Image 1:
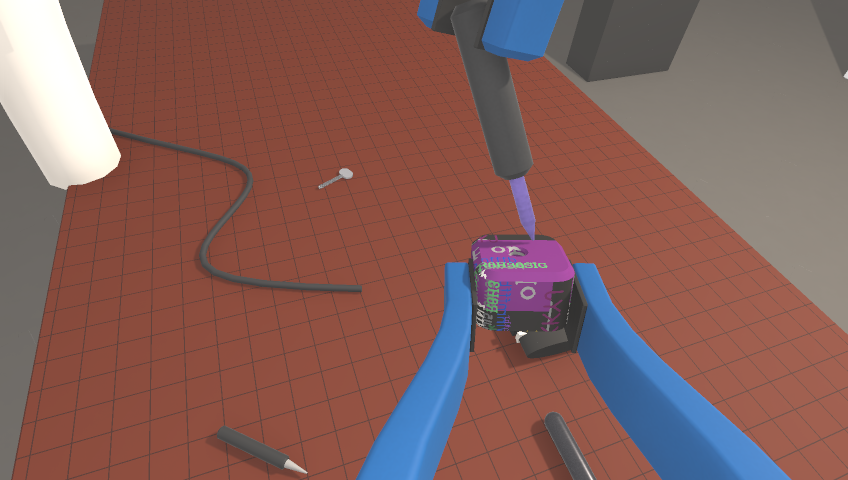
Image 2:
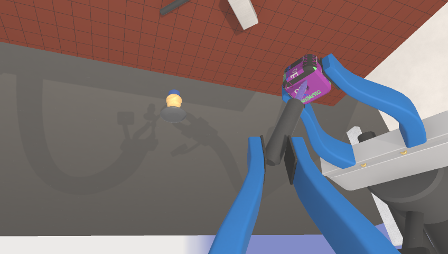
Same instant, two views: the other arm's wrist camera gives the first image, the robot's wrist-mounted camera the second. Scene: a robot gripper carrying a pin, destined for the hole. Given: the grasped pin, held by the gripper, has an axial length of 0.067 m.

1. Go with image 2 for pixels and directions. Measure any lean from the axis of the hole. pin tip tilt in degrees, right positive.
16
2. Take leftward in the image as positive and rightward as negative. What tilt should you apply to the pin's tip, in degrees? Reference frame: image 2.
16°
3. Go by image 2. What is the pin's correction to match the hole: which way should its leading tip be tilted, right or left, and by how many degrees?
Left, 16 degrees
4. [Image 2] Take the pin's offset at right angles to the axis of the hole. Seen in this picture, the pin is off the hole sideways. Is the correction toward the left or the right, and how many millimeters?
Toward the left, 1 mm
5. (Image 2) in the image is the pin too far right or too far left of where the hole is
too far right
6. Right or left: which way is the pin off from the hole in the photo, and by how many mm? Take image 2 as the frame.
Right, 1 mm
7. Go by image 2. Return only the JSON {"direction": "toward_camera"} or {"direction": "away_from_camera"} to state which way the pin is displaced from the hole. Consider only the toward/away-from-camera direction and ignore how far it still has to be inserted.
{"direction": "toward_camera"}
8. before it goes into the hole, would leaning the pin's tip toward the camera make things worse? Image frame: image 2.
yes
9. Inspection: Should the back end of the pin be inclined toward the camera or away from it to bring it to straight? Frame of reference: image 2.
The back end should be inclined 9° toward the camera.
